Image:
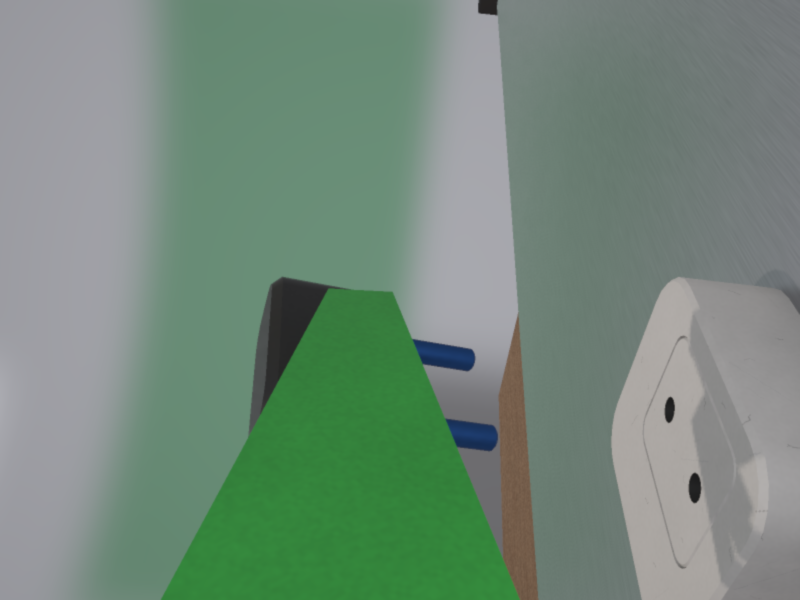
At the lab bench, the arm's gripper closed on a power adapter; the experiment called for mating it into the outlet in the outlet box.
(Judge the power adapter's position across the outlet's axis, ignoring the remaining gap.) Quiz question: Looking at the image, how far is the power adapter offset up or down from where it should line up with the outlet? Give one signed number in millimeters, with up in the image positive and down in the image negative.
+4 mm
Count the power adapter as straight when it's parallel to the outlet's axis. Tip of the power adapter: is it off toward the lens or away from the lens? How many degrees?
Away from the lens, 18°
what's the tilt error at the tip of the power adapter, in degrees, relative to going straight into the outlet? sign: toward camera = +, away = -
-18°
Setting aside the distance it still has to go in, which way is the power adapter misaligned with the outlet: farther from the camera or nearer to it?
Nearer
